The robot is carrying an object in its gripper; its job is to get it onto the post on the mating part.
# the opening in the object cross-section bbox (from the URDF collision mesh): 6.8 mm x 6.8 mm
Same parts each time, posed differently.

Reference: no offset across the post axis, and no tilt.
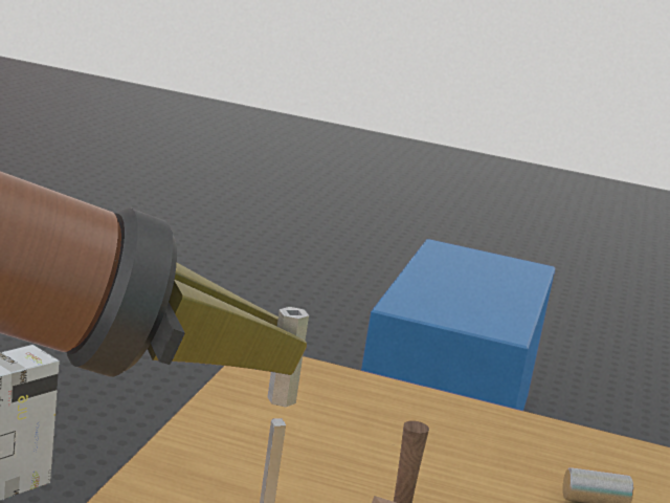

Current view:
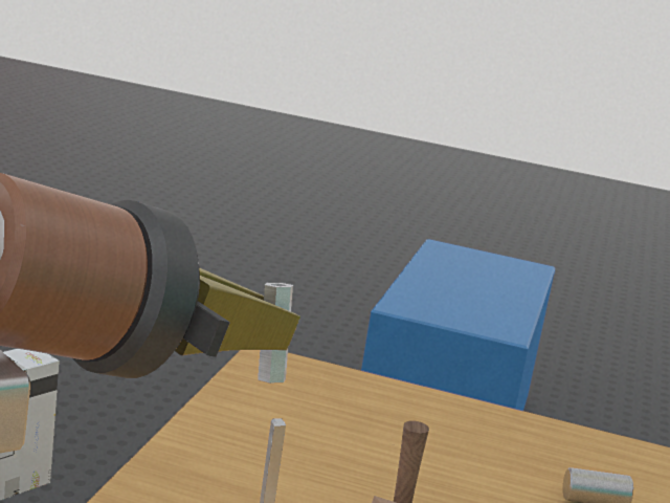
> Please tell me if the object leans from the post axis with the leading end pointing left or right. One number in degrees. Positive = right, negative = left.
+4
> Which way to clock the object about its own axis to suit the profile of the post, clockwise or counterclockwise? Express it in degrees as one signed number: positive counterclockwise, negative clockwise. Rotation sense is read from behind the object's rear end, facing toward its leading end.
-34
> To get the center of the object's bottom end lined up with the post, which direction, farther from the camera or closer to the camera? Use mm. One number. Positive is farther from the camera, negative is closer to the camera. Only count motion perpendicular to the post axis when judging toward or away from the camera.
+2.3
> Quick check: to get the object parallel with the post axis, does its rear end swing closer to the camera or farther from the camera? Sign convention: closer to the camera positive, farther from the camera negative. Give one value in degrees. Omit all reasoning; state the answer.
+11
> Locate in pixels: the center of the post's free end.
[278, 420]

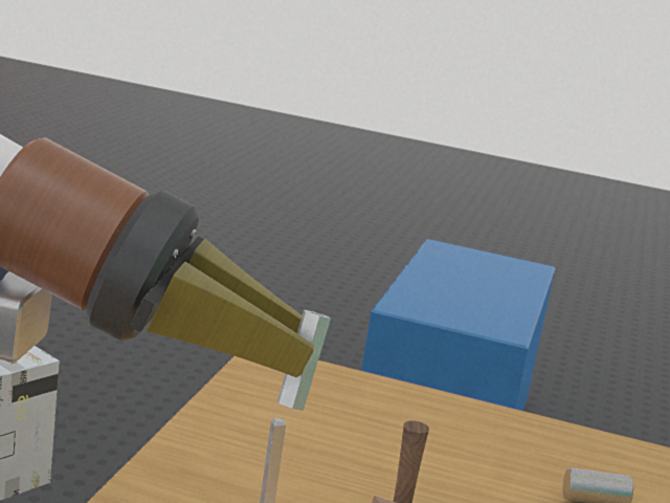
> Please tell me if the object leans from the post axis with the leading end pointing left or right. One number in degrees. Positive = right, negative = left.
-8
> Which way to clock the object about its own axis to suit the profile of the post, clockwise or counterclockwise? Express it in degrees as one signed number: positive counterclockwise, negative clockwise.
+13
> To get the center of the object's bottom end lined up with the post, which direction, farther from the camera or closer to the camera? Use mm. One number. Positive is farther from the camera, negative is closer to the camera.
+2.8
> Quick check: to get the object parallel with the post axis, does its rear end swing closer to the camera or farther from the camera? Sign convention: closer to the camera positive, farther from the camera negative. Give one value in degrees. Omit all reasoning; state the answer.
+16
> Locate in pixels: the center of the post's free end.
[278, 420]

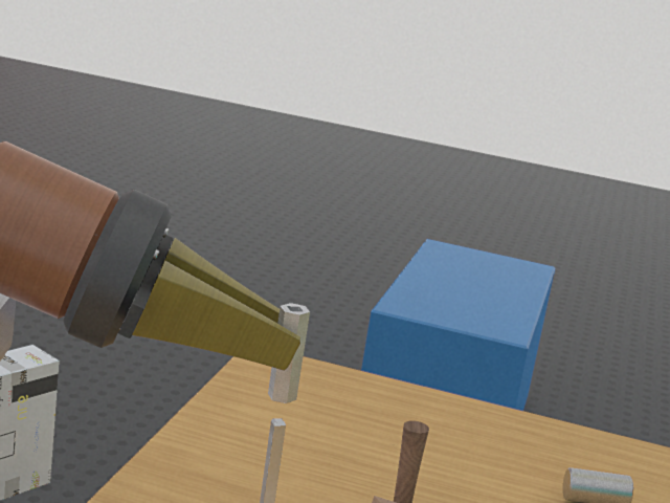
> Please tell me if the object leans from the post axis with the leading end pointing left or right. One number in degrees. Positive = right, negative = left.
0
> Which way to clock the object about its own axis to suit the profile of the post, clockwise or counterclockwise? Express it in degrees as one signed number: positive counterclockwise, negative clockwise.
0
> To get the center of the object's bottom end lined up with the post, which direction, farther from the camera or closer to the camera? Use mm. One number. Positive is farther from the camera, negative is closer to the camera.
0.0
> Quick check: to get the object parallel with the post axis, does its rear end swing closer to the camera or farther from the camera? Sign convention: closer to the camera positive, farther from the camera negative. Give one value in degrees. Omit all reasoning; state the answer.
0
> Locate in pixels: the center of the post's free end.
[278, 420]

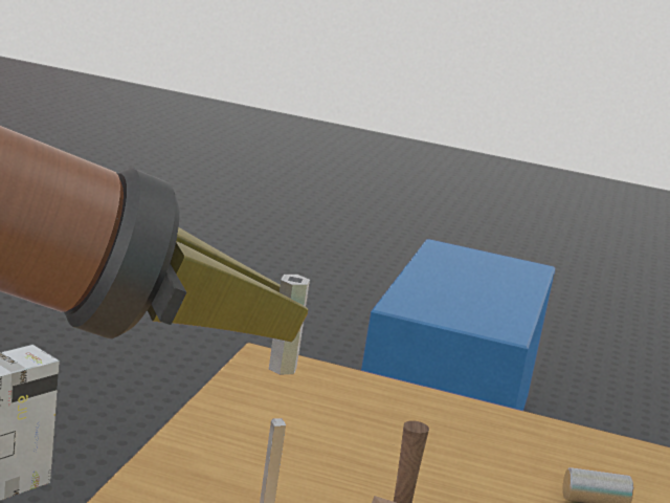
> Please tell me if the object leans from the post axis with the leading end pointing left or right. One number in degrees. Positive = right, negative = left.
0
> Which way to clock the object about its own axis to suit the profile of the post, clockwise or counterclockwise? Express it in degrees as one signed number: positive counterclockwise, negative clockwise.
+28
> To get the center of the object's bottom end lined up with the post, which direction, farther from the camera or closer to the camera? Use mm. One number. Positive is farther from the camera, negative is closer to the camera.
+0.6
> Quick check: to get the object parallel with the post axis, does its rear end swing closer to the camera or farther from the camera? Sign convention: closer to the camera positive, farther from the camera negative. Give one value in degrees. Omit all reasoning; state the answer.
-1
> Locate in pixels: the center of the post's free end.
[278, 420]

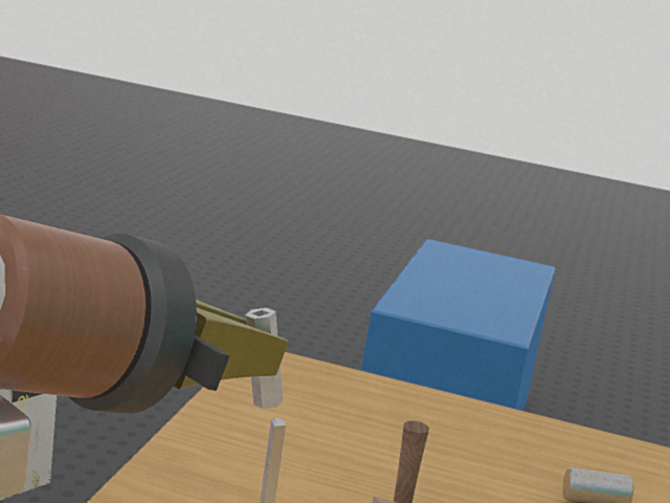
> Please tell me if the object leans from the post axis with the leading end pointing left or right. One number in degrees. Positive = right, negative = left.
+12
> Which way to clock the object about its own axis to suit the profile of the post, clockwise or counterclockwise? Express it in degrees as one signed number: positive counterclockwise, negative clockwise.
-20
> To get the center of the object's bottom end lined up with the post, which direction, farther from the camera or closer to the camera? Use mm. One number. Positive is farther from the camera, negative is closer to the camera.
+2.8
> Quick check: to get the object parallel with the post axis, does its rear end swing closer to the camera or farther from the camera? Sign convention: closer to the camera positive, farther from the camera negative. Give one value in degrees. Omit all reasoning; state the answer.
+1
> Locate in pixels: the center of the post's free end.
[278, 420]

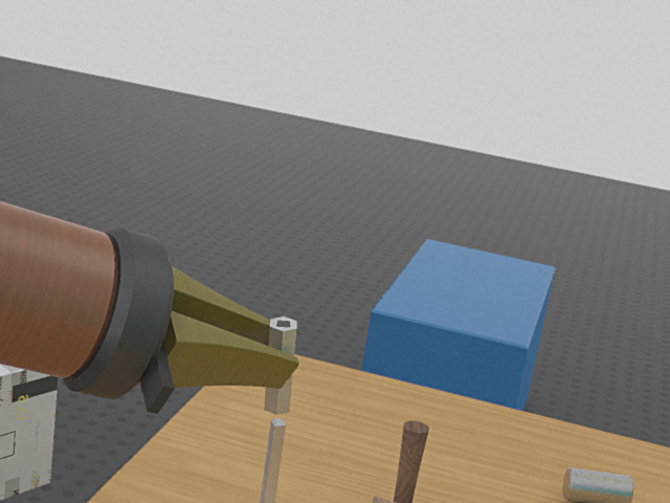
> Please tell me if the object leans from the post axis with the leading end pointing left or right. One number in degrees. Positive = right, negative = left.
+3
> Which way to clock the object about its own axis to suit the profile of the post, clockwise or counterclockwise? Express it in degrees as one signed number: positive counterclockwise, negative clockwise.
+19
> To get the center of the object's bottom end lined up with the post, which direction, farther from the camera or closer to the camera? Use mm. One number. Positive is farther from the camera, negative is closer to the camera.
-0.7
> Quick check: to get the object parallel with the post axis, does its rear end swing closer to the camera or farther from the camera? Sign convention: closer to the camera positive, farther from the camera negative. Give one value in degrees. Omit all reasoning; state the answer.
-7
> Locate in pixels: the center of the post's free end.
[278, 420]
